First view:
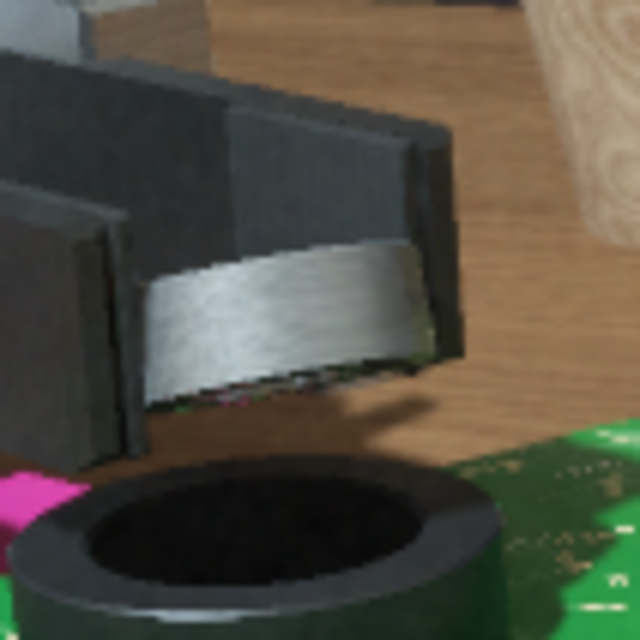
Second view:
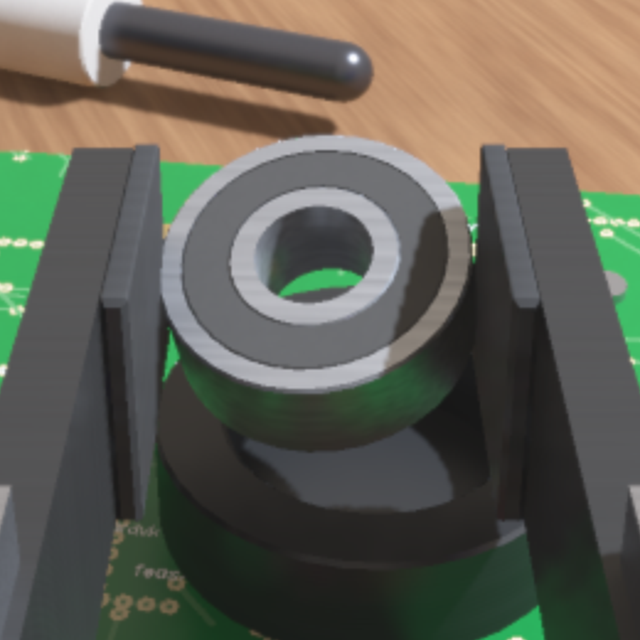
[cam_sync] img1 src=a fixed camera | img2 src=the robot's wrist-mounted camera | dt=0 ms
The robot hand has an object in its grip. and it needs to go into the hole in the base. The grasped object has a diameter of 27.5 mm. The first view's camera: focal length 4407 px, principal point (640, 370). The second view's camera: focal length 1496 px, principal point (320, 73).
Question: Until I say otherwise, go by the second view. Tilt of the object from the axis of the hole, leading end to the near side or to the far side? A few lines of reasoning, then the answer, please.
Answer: If it were straight, the object would be seen about 55° from end-on
It's seen about 35° from end-on
Its back end leans 55 - 35 = 20° to the near side, so its leading end points to the far side
Answer: far side
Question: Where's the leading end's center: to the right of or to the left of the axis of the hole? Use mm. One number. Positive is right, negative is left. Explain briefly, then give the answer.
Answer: Leading end at (326, 316), hole at (371, 406)
Gap along the axis ≈ 11.3 mm
Pushed straight in, it lands at (326, 415)
Its miss has a component of 45.3 px left
Scale that way ≈ 10.58 px/mm
Offset = 45.3 / 10.58 = 4.3 mm
Answer: -4.3
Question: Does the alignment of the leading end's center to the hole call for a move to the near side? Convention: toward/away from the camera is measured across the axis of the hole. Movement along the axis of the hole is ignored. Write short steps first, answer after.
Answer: The second view: leading end at (326, 316), hole at (371, 406)
The first view: leading end at (276, 386), hole at (255, 529)
Let g be the gap along the axis, d the offset away from the second view's camera, and s the offset to the right in the second view
s ≈ -4.3 mm
In the second view it looks 7.9 mm out along the axis: 0.78 g + 0.62 d + 0.01 s = 7.9
In the first view it looks 11.9 mm out along the axis: 0.95 g - 0.26 d - 0.18 s = 11.9
Solving: g = 11.3 mm, d = -1.4 mm
Answer: no
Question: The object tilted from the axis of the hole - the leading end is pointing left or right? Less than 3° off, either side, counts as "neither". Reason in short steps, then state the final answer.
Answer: Leading end at (326, 316)
10 mm back along its center line: (312, 250)
If it were straight, that would be at (326, 222)
The difference has a component of 13.0 px left
At about 11.5 px/mm, that's 13.0 / 11.5 = 1.1 mm
Its back end leans asin(1.1 / 10) = 6° that way, so its leading end points right
Answer: right
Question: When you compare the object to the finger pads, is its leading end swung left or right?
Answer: right
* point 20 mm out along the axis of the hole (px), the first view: (237, 300)
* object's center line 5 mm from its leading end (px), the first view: (265, 327)
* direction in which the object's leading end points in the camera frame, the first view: [0.19, 0.98, -0.06]
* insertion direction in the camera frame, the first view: [0.05, 0.96, 0.29]
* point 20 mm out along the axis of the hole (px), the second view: (375, 226)
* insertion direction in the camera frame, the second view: [0.00, 0.90, 0.44]
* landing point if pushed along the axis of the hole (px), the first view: (286, 513)
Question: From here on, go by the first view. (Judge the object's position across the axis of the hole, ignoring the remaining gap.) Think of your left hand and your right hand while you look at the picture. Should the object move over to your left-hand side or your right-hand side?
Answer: It should move over to the left-hand side.
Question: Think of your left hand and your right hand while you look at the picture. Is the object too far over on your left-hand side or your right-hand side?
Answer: It's too far over on the right-hand side.
